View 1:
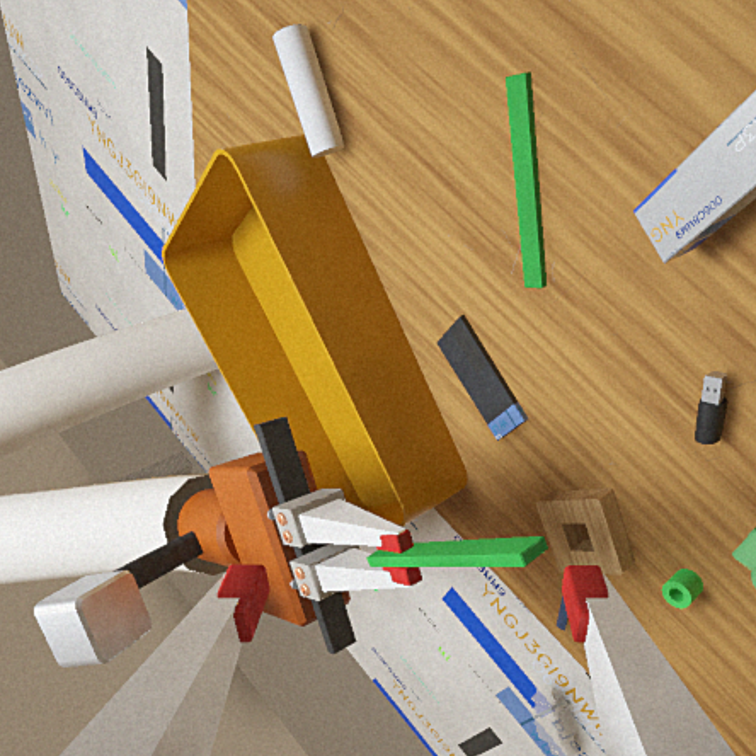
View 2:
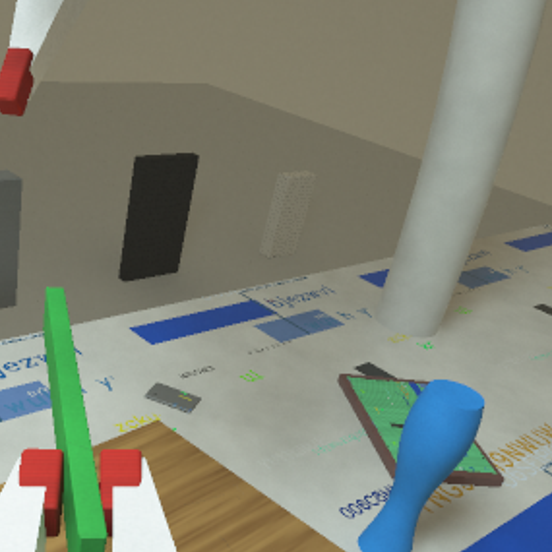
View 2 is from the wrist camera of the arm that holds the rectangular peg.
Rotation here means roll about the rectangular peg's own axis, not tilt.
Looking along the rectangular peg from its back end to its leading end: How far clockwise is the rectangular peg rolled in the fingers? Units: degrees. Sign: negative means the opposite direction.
7
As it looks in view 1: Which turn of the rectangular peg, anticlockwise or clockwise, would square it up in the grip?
Clockwise
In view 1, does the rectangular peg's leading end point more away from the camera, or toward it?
Toward
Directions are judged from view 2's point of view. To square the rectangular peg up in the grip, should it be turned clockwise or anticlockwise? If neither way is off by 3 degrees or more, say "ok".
Anticlockwise
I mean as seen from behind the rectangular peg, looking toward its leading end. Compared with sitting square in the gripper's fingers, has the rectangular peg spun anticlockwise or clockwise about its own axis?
Clockwise
